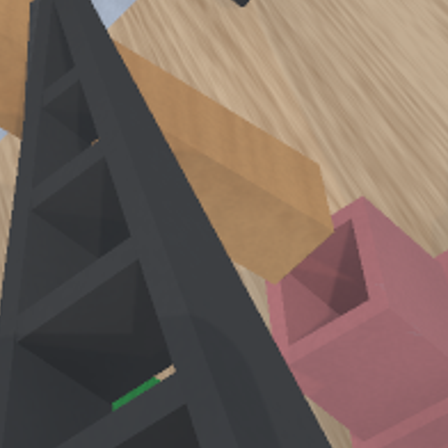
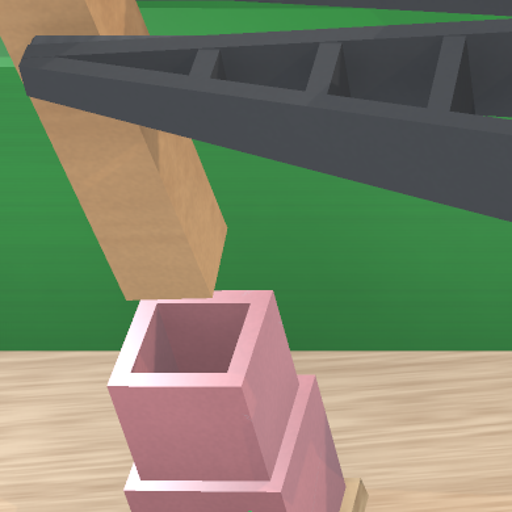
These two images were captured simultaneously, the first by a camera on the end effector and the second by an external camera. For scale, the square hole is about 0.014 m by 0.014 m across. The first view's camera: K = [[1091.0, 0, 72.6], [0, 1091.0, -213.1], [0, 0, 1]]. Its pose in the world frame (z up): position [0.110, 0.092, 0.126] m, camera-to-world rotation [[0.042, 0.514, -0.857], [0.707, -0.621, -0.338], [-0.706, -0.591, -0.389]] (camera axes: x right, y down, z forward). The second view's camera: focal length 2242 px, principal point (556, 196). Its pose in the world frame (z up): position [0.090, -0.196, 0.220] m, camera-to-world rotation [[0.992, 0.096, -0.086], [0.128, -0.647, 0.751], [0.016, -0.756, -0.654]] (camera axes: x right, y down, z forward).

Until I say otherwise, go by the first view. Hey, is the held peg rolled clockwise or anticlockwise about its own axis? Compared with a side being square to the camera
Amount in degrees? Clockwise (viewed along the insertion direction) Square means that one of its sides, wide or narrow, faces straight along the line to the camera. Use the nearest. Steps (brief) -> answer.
Across its tip, its midline runs from (271, 250) to (328, 197)
Square to the camera, that would run from (279, 265) to (318, 183)
So it's rolled about 35° clockwise
So: Clockwise, 35°

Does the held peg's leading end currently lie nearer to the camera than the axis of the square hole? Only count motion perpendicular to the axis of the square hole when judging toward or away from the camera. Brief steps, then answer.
The first view: tip at (299, 224), square hole at (320, 280)
The second view: tip at (177, 265), square hole at (191, 337)
Let g be the gap along the axis, d the offset away from the first view's camera, and s the offset downward in the first view
s ≈ -4.0 mm
In the first view it looks 6.4 mm out along the axis: 0.77 g + 0.64 d + 0.01 s = 6.4
In the second view it looks 1.2 mm across the axis (right is positive): -1.0 d + 0.09 s = 1.2
Solving: g = 9.7 mm, d = -1.6 mm
So: Yes

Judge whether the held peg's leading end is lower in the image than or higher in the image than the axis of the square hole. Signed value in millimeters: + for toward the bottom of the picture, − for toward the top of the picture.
-4.0

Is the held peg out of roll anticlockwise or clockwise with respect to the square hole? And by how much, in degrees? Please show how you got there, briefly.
Across its tip, its midline runs from (271, 250) to (328, 197)
Matched to the square hole, that would run from (270, 249) to (328, 198)
So it's rolled about 2° anticlockwise
So: Anticlockwise, 2°

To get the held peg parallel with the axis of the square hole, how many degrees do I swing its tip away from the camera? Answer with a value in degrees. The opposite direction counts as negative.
5

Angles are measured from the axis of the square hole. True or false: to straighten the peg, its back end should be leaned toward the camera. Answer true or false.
true

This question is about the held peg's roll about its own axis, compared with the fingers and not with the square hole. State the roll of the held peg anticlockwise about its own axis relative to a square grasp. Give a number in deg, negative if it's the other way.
0
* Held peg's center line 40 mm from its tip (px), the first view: (64, 85)
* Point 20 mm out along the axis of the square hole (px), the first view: (227, 202)
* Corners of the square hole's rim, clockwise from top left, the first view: (277, 263), (351, 218), (369, 299), (288, 346)
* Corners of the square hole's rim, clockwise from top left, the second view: (156, 303), (250, 302), (227, 372), (130, 372)
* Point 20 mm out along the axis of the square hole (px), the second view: (157, 229)
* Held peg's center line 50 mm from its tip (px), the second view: (67, 13)
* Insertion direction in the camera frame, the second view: [0.13, 0.76, 0.64]
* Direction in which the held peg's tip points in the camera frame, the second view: [0.14, 0.64, 0.76]
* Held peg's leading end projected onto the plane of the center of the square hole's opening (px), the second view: (194, 316)
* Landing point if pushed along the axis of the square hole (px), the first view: (343, 262)

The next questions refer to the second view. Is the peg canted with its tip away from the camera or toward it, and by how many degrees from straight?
Tip away from the camera, 9°

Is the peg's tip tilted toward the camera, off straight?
No.
